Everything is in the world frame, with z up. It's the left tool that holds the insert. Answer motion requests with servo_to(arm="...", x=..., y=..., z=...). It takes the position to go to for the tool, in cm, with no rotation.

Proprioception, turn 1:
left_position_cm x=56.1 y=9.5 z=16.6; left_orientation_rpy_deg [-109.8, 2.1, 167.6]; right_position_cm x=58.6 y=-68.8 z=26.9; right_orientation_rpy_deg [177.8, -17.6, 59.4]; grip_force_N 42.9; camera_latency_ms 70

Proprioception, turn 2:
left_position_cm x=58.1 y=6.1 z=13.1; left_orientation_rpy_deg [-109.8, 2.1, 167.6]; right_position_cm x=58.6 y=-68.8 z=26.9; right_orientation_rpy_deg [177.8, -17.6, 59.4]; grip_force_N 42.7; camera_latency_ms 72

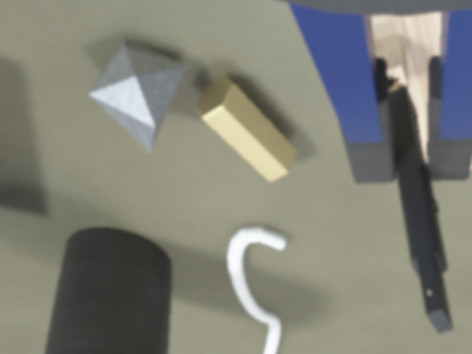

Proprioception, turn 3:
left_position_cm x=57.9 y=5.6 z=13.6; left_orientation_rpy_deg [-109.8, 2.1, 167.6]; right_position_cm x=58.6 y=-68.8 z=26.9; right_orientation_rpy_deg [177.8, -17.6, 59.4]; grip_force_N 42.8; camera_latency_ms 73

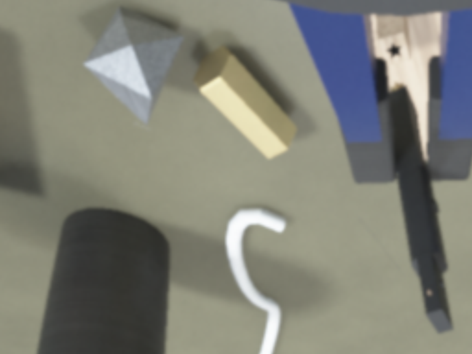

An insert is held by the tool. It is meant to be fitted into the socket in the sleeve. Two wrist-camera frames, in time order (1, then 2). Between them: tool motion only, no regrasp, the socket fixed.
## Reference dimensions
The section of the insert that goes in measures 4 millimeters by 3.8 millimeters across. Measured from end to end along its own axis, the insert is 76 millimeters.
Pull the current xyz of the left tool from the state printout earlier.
x=57.9 y=5.6 z=13.6
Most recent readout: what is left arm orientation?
[-109.8, 2.1, 167.6]
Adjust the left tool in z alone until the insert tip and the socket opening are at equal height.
servo_to(arm="left", x=57.9, y=5.6, z=12.4)
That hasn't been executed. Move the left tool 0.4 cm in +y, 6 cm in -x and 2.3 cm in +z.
servo_to(arm="left", x=51.9, y=6.0, z=15.9)
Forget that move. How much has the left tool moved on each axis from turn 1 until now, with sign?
x=1.8 y=-3.9 z=-3.0
